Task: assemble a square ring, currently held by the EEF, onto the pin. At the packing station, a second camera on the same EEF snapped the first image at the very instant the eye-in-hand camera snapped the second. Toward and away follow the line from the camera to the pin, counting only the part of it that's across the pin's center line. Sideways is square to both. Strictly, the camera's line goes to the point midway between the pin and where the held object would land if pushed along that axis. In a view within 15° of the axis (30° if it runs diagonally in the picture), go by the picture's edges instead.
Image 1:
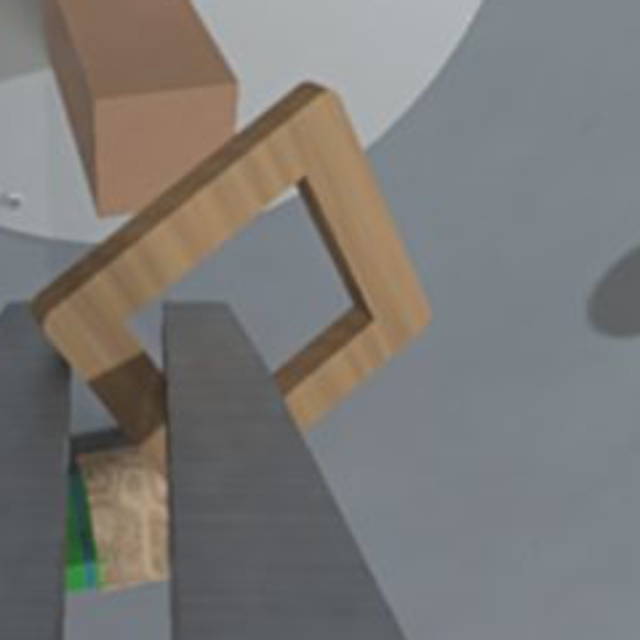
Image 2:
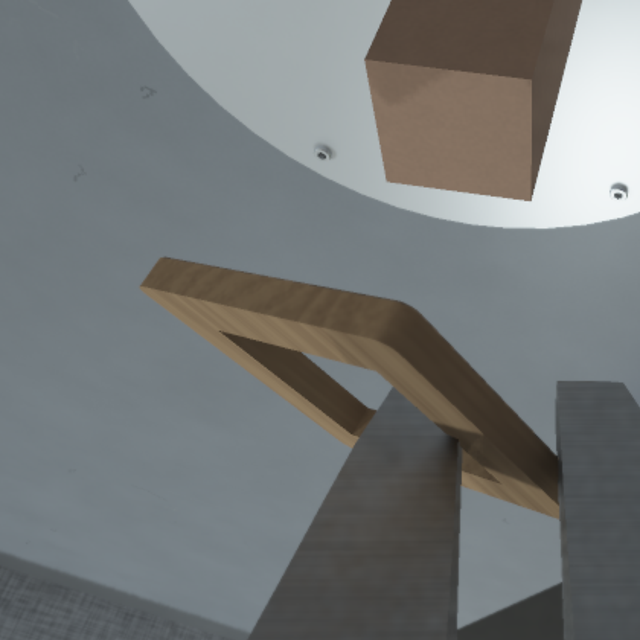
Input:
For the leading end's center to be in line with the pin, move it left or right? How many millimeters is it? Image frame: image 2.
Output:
Left, 1.0 mm
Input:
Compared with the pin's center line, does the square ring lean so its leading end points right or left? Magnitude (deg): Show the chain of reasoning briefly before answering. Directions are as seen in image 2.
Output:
Leading end at (380, 377)
10 mm back along its center line: (335, 455)
If it were straight, that would be at (354, 455)
The difference has a component of 17.9 px left
At about 9.51 px/mm, that's 17.9 / 9.51 = 1.9 mm
Its back end leans asin(1.9 / 10) = 11° that way, so its leading end points right
Answer: Right, 11°
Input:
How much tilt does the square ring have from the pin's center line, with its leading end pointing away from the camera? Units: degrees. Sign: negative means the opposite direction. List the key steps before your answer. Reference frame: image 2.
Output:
If it were straight, the square ring would be seen about 60° from end-on
It's seen about 76° from end-on
Its back end leans 76 - 60 = 16° away from the camera, so its leading end points toward the camera
Answer: -16
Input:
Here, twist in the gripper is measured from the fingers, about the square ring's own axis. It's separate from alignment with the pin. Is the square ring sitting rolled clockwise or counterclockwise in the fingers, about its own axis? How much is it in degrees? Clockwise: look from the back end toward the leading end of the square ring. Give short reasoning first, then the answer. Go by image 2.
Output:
Across its leading end, its midline runs from (265, 274) to (466, 454)
Square in the fingers, that would run from (351, 303) to (400, 427)
So it's rolled about 30° counterclockwise
Answer: Counterclockwise, 30°
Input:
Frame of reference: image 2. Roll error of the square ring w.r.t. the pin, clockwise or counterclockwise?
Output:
Counterclockwise
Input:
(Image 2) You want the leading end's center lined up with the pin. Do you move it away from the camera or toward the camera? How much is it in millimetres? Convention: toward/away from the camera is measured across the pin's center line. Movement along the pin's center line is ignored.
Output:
Toward, 2.8 mm
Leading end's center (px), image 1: (240, 304)
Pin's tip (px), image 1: (166, 153)
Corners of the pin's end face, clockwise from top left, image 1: (94, 100), (239, 82), (230, 200), (98, 218)
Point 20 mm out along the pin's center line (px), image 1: (202, 237)
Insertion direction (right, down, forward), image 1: [-0.20, -0.62, 0.76]
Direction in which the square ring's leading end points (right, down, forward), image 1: [-0.44, -0.40, 0.80]
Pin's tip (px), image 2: (453, 135)
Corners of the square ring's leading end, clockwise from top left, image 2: (154, 253), (411, 301), (595, 494), (362, 421)
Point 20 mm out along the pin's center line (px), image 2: (414, 249)
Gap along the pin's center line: 36.3 mm
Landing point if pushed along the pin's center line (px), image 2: (455, 152)
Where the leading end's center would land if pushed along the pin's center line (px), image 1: (166, 136)
